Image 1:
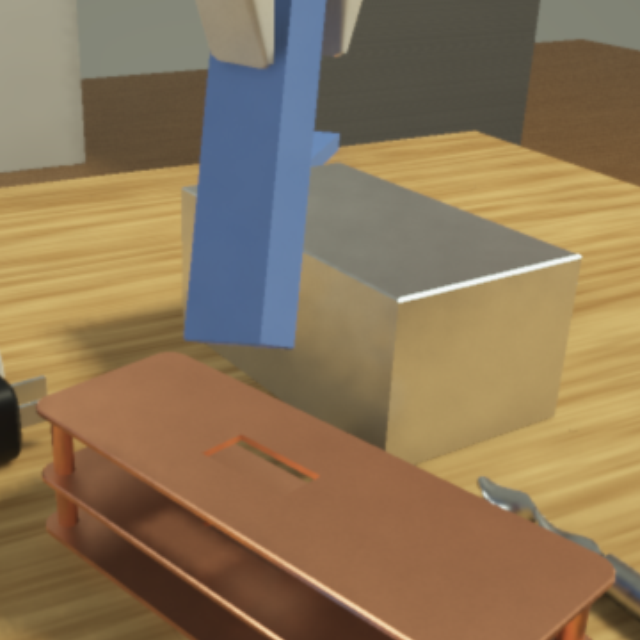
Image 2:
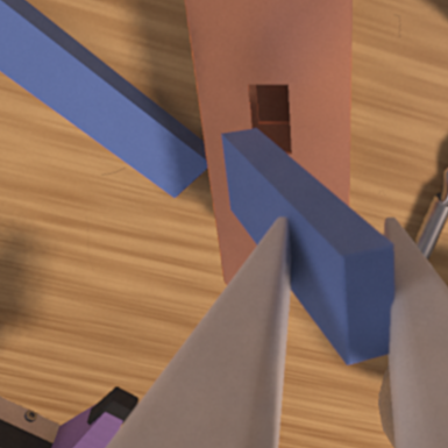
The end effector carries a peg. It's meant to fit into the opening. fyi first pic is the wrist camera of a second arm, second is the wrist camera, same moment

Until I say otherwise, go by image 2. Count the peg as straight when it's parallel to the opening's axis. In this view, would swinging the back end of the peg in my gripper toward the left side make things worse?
No

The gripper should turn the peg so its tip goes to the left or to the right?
So the tip goes to the right.

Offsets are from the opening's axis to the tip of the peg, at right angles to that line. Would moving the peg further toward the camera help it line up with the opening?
No

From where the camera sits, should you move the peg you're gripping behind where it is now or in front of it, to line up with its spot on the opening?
Behind

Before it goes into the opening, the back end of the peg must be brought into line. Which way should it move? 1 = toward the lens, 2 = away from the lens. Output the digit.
2

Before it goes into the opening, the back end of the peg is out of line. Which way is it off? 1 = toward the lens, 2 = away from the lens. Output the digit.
1

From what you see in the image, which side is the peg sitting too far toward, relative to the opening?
The left
